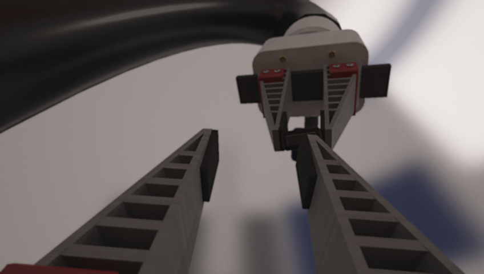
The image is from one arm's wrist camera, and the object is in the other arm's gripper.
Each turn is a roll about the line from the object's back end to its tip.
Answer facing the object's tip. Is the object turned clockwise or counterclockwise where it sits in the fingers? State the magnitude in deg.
8 deg counterclockwise

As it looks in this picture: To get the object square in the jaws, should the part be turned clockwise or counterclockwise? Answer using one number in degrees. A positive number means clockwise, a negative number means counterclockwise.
+8

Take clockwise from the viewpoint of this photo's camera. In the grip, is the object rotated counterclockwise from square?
yes

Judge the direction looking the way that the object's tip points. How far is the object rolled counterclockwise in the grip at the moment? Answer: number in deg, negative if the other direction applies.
-8
